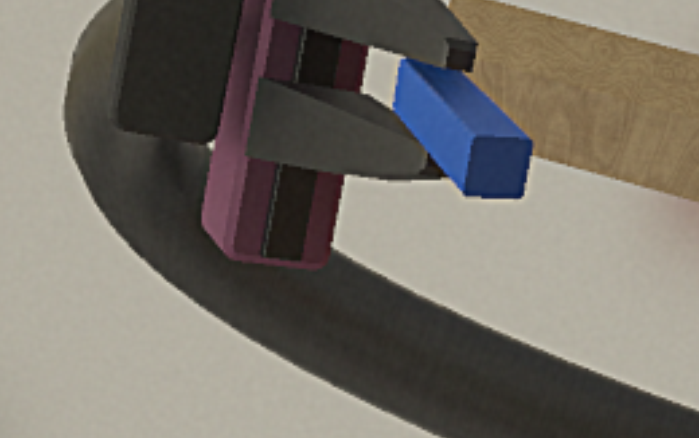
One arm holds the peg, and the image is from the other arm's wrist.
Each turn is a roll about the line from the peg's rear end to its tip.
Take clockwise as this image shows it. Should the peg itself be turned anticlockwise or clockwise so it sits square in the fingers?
clockwise
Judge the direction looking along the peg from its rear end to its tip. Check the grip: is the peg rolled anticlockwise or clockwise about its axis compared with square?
clockwise
